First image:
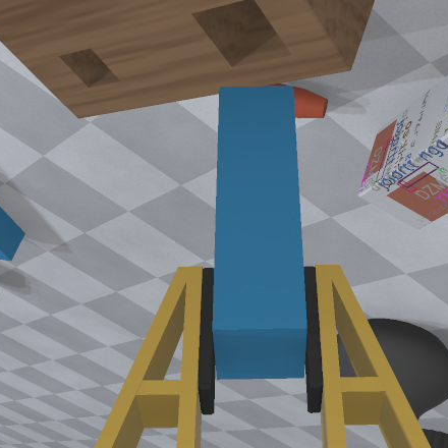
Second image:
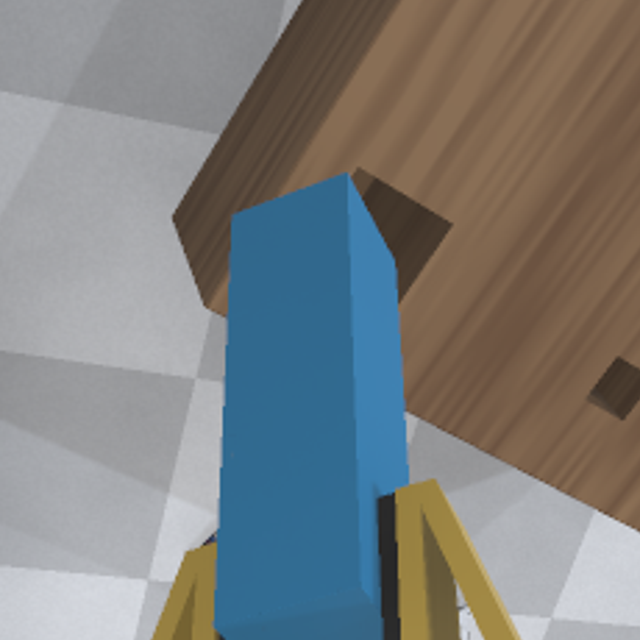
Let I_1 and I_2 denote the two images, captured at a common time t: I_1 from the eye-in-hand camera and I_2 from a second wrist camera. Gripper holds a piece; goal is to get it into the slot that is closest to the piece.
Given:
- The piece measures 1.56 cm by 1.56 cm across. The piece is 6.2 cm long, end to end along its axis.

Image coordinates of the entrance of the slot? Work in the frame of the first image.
(241, 34)

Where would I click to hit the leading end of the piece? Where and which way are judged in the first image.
(256, 114)

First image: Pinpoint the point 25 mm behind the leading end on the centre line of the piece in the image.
(257, 197)

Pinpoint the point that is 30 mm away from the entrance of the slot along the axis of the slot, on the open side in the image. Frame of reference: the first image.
(194, 144)

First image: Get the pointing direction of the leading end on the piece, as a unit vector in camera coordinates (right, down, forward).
[-0.02, -0.78, 0.63]

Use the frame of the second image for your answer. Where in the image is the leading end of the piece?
(315, 238)

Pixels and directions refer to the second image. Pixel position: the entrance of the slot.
(373, 246)

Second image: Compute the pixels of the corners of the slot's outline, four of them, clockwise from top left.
(358, 166), (453, 224), (387, 321), (291, 268)

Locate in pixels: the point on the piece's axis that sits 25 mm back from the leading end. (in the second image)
(316, 379)

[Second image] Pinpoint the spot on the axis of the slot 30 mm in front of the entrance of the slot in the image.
(434, 338)

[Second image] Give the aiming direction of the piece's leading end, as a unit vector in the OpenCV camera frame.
[-0.02, -0.78, 0.63]

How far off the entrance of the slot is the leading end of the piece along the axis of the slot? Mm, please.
11.8 mm

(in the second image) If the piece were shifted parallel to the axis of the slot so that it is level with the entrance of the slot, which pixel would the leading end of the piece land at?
(296, 206)

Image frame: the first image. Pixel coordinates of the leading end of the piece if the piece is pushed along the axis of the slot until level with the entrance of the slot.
(272, 74)

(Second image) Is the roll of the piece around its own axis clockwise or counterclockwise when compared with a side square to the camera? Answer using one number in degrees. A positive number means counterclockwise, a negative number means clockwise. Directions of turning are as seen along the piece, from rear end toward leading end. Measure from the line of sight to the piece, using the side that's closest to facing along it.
24

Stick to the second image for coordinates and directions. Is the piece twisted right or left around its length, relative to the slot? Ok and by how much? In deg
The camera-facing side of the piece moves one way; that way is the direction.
30° right

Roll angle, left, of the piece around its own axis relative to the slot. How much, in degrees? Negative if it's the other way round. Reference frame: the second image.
-30

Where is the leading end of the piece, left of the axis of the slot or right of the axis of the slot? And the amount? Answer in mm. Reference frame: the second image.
10.7 mm left

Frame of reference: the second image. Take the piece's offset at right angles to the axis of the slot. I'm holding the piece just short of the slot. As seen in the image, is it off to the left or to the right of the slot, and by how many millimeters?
To the left, 10.7 mm

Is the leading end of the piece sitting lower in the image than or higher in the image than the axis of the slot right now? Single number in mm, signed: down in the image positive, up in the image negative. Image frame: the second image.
-6.6

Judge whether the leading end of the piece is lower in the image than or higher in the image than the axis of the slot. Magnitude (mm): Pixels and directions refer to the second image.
6.6 mm higher

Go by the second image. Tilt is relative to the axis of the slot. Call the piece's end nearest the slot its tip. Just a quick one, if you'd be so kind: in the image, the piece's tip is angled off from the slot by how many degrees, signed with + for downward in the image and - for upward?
-18°

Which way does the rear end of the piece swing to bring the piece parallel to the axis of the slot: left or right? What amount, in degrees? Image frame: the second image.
11° right

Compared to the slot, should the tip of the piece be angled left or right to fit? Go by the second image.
Left.

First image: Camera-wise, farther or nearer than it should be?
Farther

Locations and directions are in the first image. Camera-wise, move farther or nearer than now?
Nearer

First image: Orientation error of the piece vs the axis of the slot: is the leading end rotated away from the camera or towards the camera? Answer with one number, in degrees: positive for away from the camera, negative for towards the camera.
17
